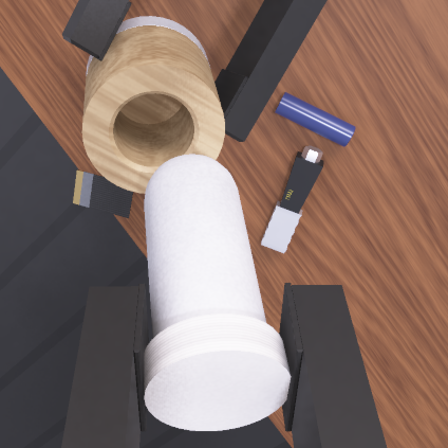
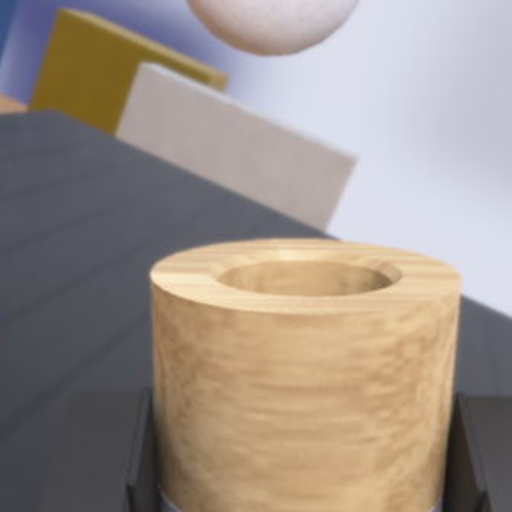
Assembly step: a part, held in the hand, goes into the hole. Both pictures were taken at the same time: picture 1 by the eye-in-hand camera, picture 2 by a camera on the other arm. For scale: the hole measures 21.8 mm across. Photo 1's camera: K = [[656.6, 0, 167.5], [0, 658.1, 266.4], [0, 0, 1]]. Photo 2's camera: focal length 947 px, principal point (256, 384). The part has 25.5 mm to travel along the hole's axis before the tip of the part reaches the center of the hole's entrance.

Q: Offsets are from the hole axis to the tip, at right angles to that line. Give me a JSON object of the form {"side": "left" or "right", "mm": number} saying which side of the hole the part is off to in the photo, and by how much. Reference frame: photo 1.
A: {"side": "right", "mm": 6.9}

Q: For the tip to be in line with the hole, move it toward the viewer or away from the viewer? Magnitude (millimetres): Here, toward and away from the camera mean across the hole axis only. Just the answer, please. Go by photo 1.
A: 2.5 mm away

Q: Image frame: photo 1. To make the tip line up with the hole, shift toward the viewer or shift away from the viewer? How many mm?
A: 2.5 mm away

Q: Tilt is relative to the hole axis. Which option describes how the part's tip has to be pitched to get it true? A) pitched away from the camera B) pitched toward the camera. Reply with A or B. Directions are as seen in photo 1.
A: A

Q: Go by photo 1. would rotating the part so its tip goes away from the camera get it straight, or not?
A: yes
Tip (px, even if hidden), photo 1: (187, 172)
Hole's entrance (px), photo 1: (154, 133)
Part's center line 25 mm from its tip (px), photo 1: (198, 249)
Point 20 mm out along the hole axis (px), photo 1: (158, 173)
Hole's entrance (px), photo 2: (304, 271)
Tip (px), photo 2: (278, 54)
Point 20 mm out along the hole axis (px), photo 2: (309, 103)
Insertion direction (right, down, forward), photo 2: [-0.01, 0.94, 0.35]
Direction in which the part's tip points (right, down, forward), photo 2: [0.07, 0.97, 0.25]
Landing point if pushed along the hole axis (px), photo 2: (275, 283)
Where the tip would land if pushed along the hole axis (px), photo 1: (178, 121)
